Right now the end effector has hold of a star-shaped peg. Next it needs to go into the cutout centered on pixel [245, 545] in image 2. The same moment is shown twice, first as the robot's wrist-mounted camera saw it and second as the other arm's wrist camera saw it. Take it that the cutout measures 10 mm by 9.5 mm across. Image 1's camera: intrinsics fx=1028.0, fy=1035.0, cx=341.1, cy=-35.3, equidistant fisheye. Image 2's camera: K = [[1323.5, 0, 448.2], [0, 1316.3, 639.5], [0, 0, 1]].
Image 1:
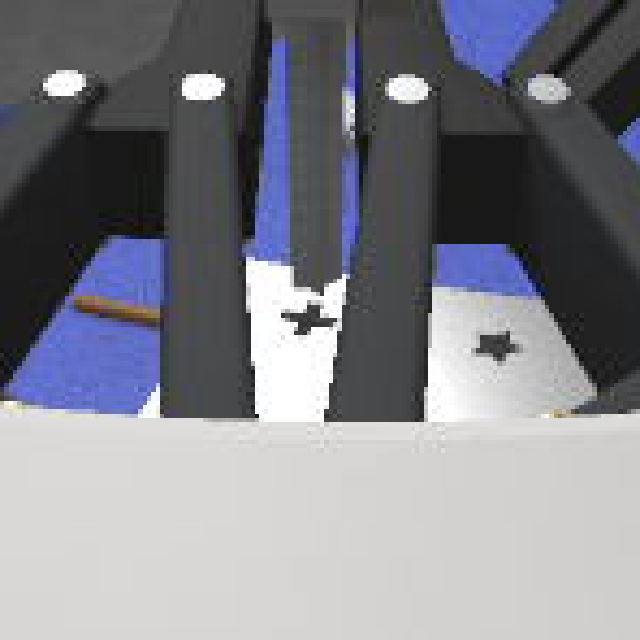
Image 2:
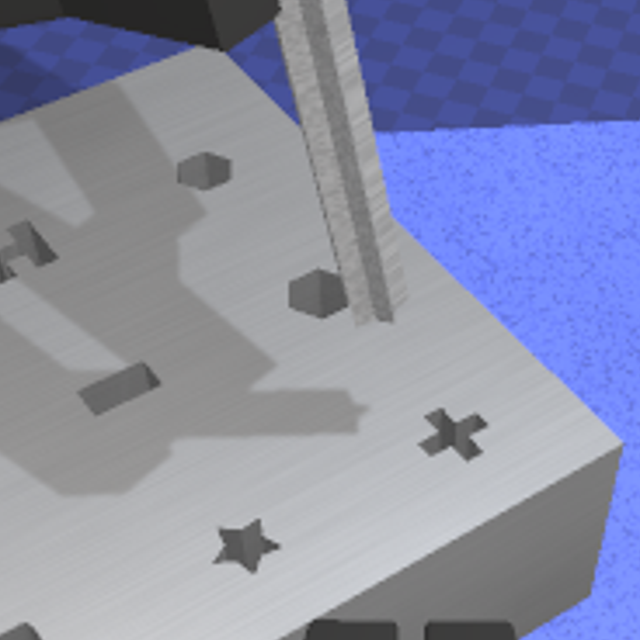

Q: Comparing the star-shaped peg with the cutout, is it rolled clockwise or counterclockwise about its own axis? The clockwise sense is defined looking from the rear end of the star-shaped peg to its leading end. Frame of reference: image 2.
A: counterclockwise
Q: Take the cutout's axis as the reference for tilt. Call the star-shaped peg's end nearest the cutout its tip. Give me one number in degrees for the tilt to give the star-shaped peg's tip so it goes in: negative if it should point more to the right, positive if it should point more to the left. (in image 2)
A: +10°
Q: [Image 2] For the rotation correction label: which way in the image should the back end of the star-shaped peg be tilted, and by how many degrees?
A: Right, 10°
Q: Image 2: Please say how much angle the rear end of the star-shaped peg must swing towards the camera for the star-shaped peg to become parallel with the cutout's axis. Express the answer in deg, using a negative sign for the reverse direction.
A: 7
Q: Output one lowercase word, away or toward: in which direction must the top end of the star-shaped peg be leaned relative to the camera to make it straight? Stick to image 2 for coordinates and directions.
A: toward
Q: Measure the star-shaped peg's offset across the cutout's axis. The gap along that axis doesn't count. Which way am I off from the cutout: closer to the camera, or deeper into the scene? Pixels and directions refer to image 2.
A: Deeper into the scene.
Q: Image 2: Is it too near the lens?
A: No
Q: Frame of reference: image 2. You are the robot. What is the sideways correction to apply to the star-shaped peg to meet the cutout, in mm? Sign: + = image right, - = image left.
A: -21 mm
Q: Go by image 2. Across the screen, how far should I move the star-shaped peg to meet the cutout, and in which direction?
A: 21 mm to the left
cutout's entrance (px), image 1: (496, 346)
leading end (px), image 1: (314, 278)
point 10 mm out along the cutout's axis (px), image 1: (499, 303)
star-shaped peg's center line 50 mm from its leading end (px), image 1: (312, 36)
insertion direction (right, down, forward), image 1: [0.02, 0.94, 0.33]
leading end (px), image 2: (377, 308)
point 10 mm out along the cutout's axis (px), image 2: (237, 501)
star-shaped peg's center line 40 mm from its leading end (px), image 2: (310, 28)
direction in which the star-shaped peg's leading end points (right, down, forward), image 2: [0.15, 0.61, 0.78]
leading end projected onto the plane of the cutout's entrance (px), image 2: (379, 402)
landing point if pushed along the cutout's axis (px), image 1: (318, 362)
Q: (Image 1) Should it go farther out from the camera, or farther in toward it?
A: Farther out from the camera, 5 mm.
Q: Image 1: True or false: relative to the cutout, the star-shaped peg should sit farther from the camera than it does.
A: True
